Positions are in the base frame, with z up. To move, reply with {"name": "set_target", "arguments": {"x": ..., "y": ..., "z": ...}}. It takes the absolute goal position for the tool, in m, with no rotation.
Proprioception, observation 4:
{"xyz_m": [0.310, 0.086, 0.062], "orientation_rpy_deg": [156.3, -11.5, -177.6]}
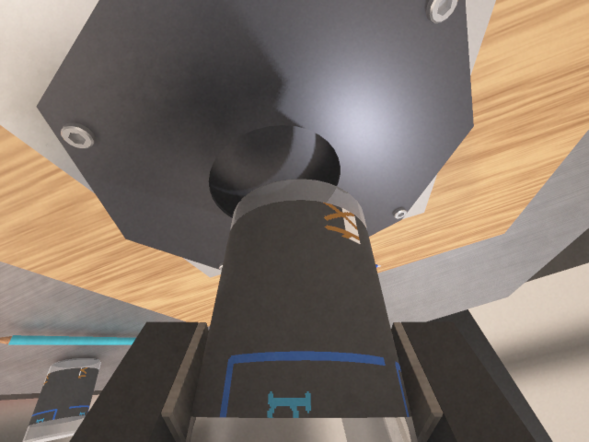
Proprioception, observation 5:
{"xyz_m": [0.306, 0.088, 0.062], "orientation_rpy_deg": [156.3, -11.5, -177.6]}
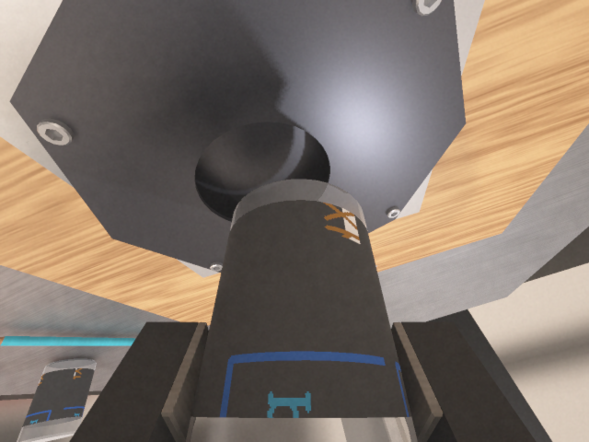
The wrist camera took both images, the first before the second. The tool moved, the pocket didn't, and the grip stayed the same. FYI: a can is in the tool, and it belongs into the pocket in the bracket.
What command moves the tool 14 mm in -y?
{"name": "set_target", "arguments": {"x": 0.306, "y": 0.074, "z": 0.062}}
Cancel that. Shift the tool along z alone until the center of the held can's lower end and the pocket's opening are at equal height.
{"name": "set_target", "arguments": {"x": 0.306, "y": 0.088, "z": 0.047}}
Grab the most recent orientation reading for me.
[156.3, -11.5, -177.6]
